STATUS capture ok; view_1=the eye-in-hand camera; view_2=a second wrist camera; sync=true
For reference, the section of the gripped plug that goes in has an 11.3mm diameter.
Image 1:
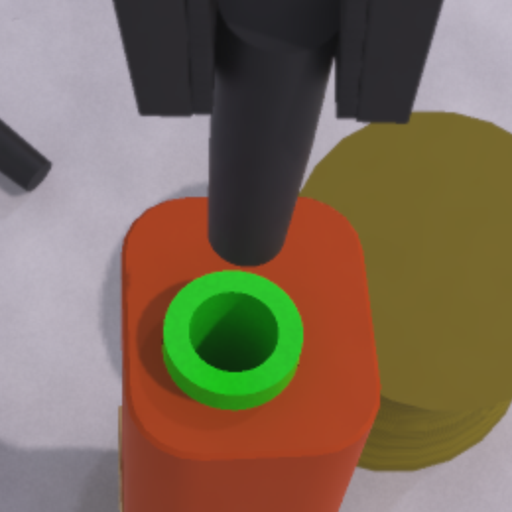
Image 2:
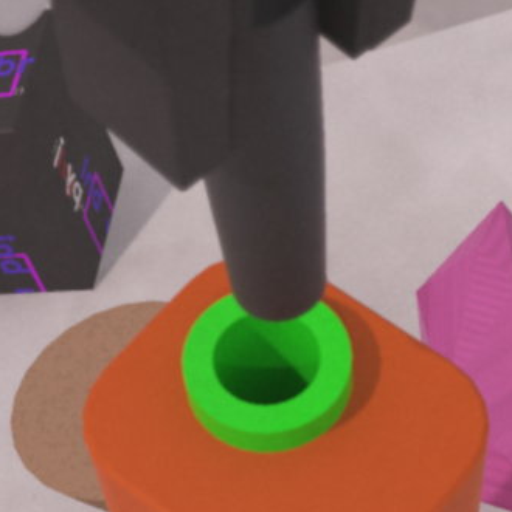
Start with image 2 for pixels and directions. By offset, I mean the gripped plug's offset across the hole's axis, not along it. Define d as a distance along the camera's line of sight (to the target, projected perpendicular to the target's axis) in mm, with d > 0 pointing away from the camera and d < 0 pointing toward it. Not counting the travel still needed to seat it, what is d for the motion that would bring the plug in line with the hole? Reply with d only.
3

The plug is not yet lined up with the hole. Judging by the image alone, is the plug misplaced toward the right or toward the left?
Toward the right

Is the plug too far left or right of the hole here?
right

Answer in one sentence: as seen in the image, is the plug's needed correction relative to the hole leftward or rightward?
Its needed correction is leftward.
